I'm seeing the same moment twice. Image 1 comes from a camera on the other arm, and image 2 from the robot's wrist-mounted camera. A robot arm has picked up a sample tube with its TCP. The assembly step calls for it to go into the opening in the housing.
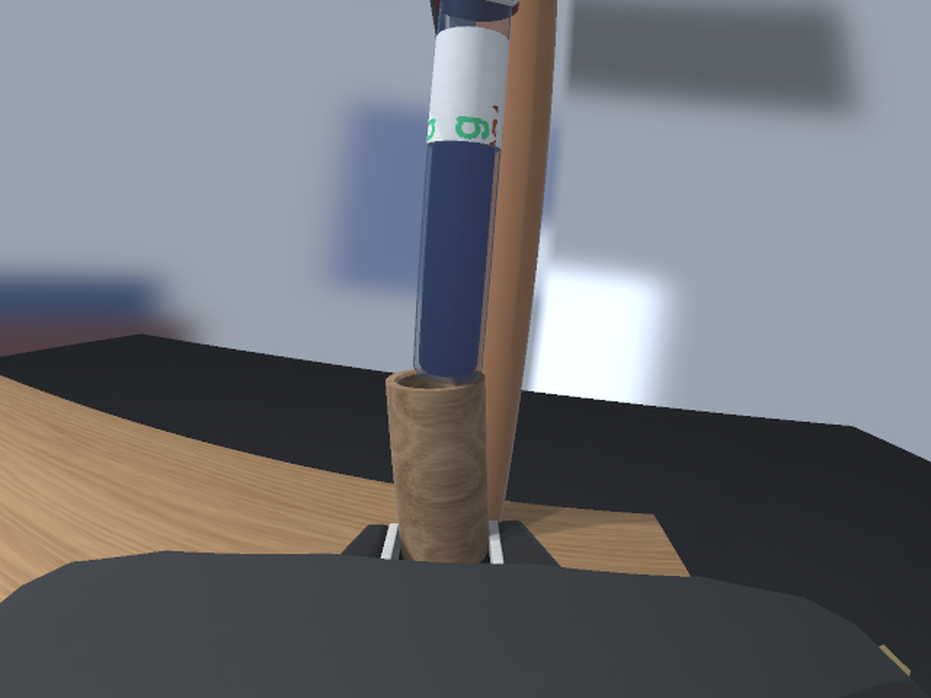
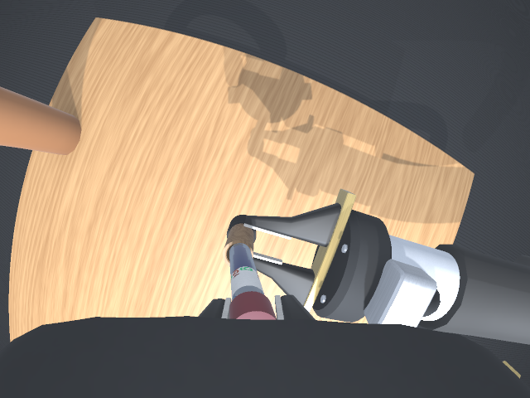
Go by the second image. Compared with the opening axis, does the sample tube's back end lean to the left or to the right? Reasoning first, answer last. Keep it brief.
Tip at (239, 252)
50 mm back along its center line: (248, 297)
If it were straight, that would be at (231, 306)
The difference has a component of 14.8 px to the right
At about 2.96 px/mm, that's 14.8 / 2.96 = 5.0 mm
Its back end leans asin(5.0 / 50) = 6° that way, so its tip points to the left
Answer: Right
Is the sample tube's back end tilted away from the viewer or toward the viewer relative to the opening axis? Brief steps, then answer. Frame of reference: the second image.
Tip at (239, 252)
50 mm back along its center line: (248, 297)
If it were straight, that would be at (231, 306)
The difference has a component of 11.5 px toward the viewer
At about 2.43 px/mm, that's 11.5 / 2.43 = 4.7 mm
Its back end leans asin(4.7 / 50) = 5° that way, so its tip points away from the viewer
Answer: Toward
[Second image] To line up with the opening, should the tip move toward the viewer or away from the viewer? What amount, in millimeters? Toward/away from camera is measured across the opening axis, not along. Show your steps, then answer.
The second image: tip at (239, 252), opening at (238, 255)
The first image: tip at (447, 373), opening at (435, 377)
Let g be the gap along the axis, d the offset away from the second image's camera, and s the offset to the right in the second image
s ≈ 0.7 mm
In the second image it looks -1.4 mm out along the axis: 0.39 g + 0.92 d - 0.01 s = -1.4
In the first image it looks 0.7 mm out along the axis: 0.97 g - 0.01 d - 0.24 s = 0.7
Solving: g = 0.9 mm, d = -1.9 mm
Answer: Away, 1.9 mm
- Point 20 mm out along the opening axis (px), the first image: (430, 251)
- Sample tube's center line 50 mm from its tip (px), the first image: (471, 54)
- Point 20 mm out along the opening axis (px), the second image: (235, 272)
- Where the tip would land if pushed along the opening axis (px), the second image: (240, 252)
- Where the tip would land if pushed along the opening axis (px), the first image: (447, 378)
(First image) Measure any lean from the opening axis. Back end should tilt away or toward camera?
away
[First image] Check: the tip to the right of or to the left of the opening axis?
Right
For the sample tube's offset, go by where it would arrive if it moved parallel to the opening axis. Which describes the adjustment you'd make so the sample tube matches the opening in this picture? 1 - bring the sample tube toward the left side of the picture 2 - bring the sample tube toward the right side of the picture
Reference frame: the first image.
1
